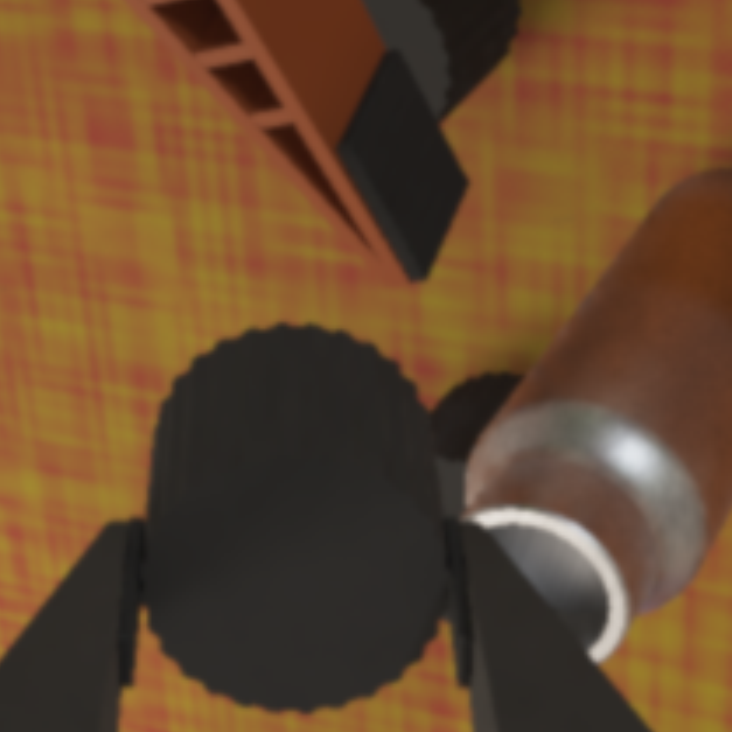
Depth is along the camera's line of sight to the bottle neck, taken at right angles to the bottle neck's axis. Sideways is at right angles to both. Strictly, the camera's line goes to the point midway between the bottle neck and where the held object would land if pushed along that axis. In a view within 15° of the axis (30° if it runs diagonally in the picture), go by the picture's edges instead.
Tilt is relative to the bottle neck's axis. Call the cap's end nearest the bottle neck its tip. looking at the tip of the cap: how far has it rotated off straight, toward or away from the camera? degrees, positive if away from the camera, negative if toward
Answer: +15.5°
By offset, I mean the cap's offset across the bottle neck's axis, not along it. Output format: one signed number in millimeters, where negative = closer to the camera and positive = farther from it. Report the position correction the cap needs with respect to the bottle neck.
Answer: 9
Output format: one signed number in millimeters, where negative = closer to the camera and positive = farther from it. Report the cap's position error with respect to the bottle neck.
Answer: -9
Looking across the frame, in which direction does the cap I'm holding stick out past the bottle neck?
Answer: To the left.
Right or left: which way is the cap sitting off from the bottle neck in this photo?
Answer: left
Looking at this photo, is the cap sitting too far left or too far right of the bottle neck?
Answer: It's sitting too far left.
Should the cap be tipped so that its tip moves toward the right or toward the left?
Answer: Its tip should move toward the right.
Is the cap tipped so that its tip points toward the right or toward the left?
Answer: Its tip points toward the left.
